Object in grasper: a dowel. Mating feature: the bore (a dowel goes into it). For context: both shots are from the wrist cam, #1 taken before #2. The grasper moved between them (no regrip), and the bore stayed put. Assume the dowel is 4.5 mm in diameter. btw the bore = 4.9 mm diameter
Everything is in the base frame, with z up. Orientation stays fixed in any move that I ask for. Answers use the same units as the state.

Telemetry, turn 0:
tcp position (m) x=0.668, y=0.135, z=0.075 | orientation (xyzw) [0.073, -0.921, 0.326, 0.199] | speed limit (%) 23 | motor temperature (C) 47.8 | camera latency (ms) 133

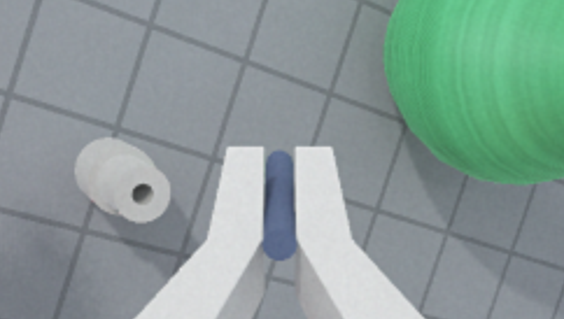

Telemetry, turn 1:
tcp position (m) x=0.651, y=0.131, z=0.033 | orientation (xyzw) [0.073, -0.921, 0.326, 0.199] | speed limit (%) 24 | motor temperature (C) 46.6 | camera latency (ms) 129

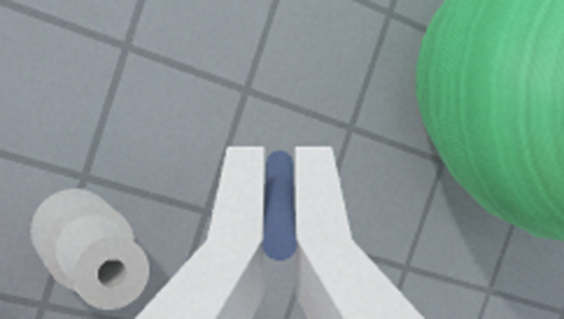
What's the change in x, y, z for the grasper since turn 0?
x=-0.017, y=-0.004, z=-0.042

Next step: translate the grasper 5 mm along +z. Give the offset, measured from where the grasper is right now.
x=0.000, y=0.000, z=0.005
